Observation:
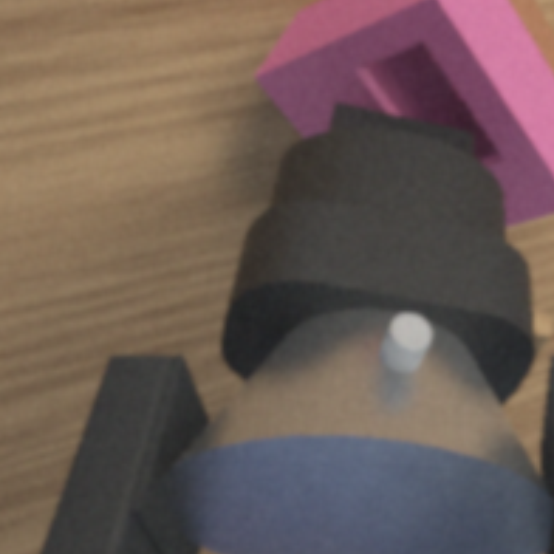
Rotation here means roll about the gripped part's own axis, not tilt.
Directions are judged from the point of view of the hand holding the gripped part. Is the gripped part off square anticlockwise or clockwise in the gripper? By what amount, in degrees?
Clockwise, 17°
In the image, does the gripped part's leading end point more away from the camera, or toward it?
Away
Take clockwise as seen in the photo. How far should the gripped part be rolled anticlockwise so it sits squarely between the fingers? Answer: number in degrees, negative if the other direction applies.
+17
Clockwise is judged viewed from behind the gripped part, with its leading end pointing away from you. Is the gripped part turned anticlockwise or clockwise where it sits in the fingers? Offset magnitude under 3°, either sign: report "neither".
Clockwise
